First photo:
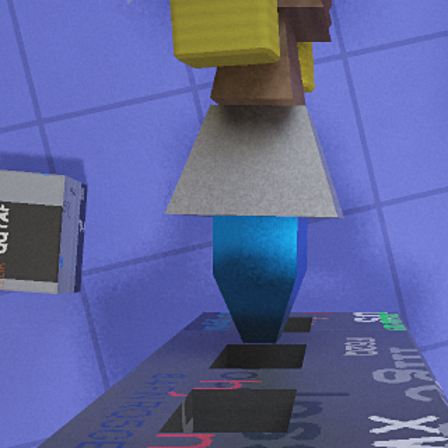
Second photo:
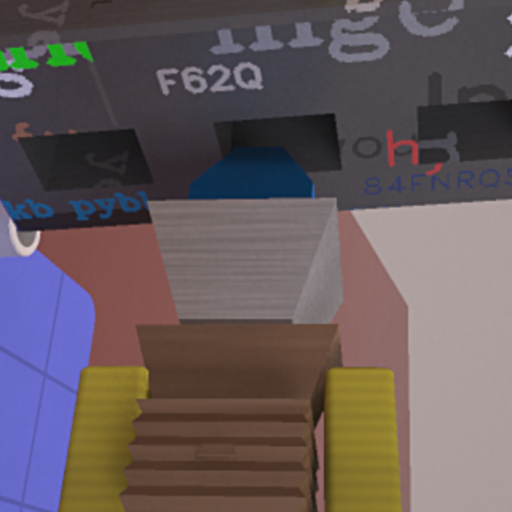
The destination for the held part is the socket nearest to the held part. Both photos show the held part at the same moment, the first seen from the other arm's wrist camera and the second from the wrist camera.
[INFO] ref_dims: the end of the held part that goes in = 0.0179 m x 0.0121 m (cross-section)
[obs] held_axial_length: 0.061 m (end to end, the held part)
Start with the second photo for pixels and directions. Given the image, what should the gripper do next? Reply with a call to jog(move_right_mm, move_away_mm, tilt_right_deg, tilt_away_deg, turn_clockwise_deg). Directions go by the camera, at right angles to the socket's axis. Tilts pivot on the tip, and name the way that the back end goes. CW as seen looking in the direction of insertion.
jog(2.8, -0.6, 2, 1, -3)
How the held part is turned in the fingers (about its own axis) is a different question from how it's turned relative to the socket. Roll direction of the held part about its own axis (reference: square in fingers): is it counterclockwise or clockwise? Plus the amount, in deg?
4.5 degrees counterclockwise
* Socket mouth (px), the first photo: (261, 355)
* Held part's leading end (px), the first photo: (262, 339)
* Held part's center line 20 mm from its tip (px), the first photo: (263, 210)
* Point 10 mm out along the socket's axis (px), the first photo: (260, 290)
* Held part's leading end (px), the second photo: (261, 157)
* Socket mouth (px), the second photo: (279, 146)
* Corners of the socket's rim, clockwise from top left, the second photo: (212, 122), (335, 112), (342, 170), (228, 178)
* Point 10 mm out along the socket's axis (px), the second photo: (277, 195)
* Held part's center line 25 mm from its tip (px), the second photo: (247, 287)
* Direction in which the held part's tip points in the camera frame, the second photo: [0.04, -0.77, 0.63]
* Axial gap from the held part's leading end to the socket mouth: 2.0 mm
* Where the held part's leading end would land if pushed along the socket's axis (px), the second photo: (261, 148)
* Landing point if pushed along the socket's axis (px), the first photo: (262, 352)
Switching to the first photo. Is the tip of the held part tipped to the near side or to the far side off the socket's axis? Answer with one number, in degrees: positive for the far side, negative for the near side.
-1.7
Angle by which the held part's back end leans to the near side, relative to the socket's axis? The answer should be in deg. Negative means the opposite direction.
-1.7
